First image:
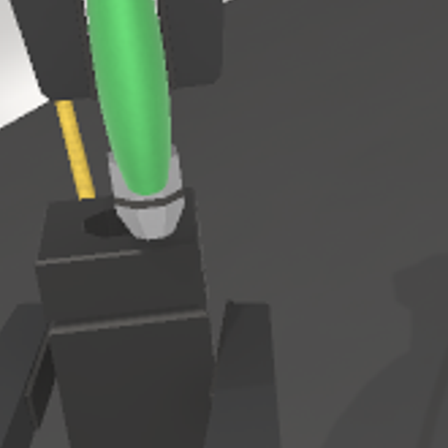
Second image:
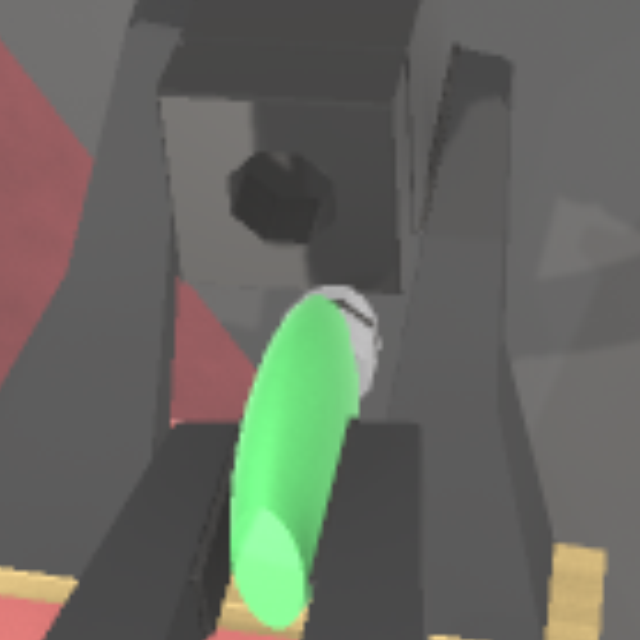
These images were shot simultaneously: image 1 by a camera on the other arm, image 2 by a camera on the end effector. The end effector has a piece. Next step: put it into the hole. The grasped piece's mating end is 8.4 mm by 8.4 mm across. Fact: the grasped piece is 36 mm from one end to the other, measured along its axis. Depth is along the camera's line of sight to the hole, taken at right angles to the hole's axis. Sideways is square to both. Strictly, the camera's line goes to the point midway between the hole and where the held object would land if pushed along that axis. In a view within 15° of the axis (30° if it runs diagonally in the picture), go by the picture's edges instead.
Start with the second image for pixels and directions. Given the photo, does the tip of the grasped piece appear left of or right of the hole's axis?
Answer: Right
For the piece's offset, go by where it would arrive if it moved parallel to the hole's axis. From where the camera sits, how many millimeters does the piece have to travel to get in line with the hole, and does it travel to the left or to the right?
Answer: 8 mm, to the left
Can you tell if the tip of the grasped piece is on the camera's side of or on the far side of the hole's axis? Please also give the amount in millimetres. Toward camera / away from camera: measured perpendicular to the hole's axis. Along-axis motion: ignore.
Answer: 8 mm to the far side
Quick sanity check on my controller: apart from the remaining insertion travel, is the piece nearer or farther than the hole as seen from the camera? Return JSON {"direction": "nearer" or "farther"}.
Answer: {"direction": "farther"}
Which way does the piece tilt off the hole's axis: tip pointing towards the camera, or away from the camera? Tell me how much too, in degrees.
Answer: 0 degrees
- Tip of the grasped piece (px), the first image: (153, 231)
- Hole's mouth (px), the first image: (119, 221)
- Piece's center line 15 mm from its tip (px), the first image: (137, 119)
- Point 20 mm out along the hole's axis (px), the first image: (96, 79)
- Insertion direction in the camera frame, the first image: [0.04, 0.89, 0.46]
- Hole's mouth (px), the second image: (282, 198)
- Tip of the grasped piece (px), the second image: (338, 306)
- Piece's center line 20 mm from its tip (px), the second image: (302, 441)
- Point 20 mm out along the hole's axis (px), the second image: (239, 327)
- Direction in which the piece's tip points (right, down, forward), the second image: [0.00, -0.62, 0.79]
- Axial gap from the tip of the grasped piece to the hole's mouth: 2 mm
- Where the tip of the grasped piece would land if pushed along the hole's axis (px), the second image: (342, 291)
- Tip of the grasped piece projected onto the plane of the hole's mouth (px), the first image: (156, 247)
